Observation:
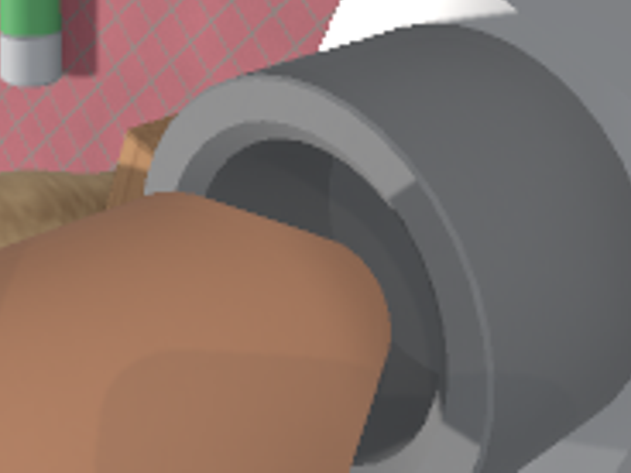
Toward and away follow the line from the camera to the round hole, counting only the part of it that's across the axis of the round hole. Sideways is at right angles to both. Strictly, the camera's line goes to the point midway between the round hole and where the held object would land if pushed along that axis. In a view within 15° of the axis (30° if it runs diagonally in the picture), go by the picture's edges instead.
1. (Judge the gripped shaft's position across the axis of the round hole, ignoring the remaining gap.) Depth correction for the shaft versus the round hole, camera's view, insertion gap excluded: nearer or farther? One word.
farther
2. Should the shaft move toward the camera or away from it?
away
